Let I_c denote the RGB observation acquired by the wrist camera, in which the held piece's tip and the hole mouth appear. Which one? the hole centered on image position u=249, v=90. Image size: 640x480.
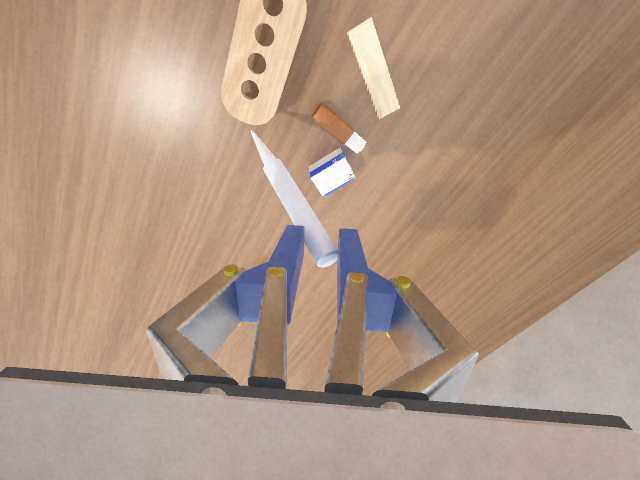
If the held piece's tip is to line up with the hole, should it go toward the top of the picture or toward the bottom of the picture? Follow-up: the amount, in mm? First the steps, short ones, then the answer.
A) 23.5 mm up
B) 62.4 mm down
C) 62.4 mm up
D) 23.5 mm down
Tip at [251, 131], hole at [249, 90]
Gap along the axis ≈ 4.7 mm
Pushed straight in, it lands at [252, 129]
Its miss has a component of 39.7 px toward the bottom of the picture
Scale that way ≈ 1.69 px/mm
Offset = 39.7 / 1.69 = 23.5 mm
Answer: A

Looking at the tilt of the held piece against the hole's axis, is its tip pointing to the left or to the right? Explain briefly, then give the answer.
Tip at [251, 131]
50 mm back along its center line: [281, 180]
If it were straight, that would be at [241, 156]
The difference has a component of 35.4 px to the right
At about 1.9 px/mm, that's 35.4 / 1.9 = 18.6 mm
Its tail end leans asin(18.6 / 50) = 22° that way, so its tip points to the left
Answer: Left

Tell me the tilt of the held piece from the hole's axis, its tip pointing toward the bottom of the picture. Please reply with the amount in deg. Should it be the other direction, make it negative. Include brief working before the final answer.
Tip at [251, 131]
50 mm back along its center line: [281, 180]
If it were straight, that would be at [241, 156]
The difference has a component of 29.3 px toward the bottom of the picture
At about 1.81 px/mm, that's 29.3 / 1.81 = 16.2 mm
Its tail end leans asin(16.2 / 50) = 19° that way, so its tip points toward the top of the picture
Answer: -19
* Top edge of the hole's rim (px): [248, 80]
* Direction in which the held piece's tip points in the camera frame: [-0.45, -0.74, 0.51]
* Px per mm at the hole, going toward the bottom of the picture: 1.8
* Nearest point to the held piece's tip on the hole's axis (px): [249, 91]
